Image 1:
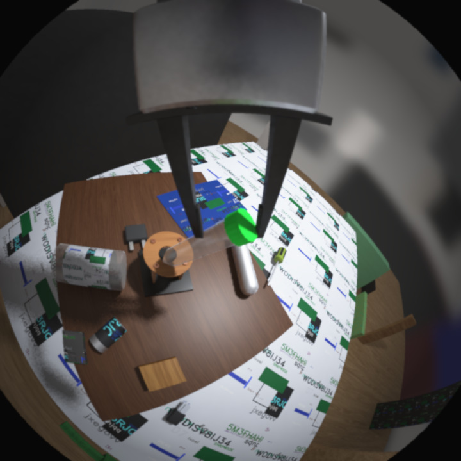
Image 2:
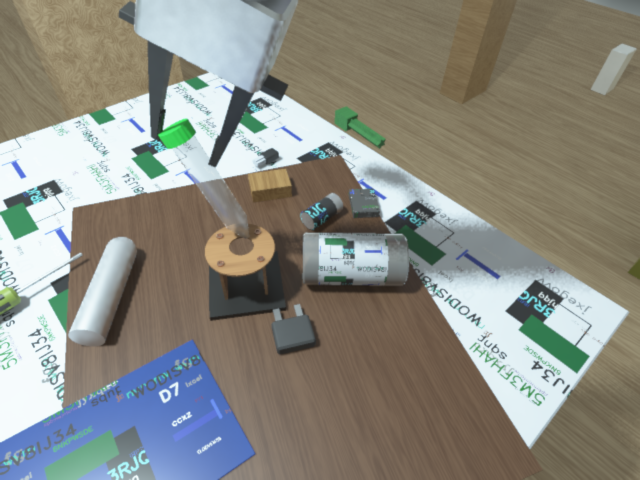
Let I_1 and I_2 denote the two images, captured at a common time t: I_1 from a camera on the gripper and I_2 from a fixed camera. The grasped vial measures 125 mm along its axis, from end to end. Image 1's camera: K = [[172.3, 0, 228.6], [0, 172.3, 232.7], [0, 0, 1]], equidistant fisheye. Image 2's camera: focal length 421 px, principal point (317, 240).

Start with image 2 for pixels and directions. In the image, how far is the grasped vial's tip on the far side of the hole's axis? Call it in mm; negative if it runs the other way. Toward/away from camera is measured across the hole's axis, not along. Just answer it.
9.6
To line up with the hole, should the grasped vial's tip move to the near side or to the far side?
near side
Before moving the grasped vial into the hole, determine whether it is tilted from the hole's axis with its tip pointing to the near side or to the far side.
near side
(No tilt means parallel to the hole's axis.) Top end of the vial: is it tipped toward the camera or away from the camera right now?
away
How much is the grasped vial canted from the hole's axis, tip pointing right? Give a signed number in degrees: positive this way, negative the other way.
22.0
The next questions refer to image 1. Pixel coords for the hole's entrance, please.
(167, 254)
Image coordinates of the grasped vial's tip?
(164, 260)
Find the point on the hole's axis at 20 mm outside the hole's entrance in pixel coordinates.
(169, 246)
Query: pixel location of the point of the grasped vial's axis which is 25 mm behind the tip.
(175, 256)
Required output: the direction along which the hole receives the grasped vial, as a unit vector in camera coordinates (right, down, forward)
[-0.40, 0.58, 0.71]
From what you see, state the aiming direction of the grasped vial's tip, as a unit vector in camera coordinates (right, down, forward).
[-0.77, 0.33, 0.55]
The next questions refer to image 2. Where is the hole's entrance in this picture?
(241, 245)
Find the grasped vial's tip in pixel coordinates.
(246, 236)
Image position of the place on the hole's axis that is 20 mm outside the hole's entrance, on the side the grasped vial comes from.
(239, 232)
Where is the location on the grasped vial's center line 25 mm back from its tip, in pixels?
(234, 217)
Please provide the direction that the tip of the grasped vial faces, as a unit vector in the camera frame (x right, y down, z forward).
[0.40, 0.73, 0.55]
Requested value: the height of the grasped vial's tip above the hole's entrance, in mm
1.5 mm
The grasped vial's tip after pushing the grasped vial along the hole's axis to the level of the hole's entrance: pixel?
(247, 237)
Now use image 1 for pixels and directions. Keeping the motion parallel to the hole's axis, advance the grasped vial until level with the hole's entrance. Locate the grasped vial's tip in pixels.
(164, 261)
